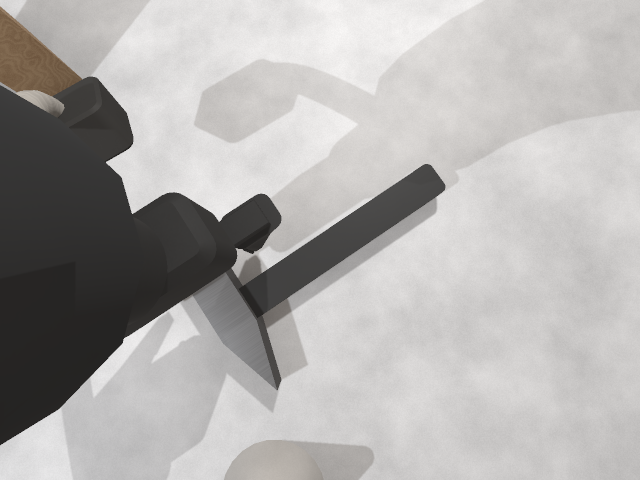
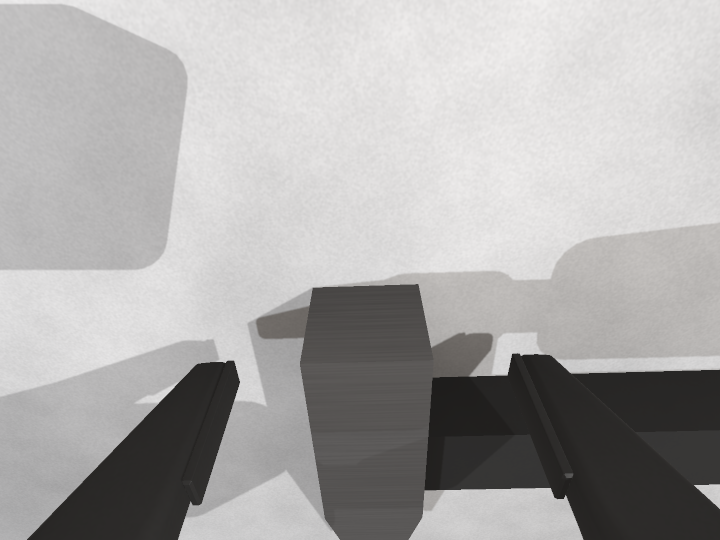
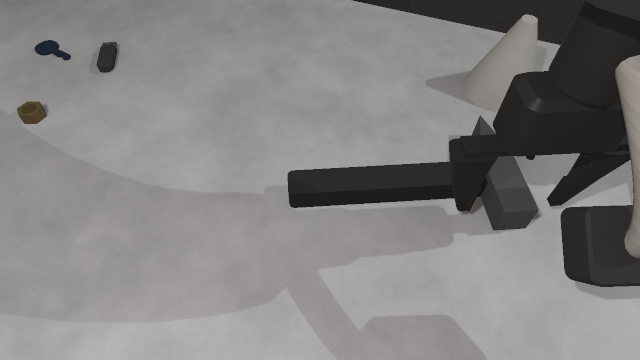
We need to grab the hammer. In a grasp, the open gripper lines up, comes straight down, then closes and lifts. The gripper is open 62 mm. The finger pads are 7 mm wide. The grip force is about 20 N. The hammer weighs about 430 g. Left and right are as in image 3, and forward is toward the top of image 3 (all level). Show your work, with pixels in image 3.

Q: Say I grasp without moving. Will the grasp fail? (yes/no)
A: Open fingertips: (468, 207) and (548, 202)
Their height above the table: 14 mm
Way in: clear.
The fingers overlap it by 11 mm from their tips.
Width at the pads: 24 mm
Once gripped, the pads press on it head-on.
Weight: about 430 g
Center of mass: (487, 178), 28 mm horizontally from the middle of where it's gripped
The pads can hold that.
Answer: no
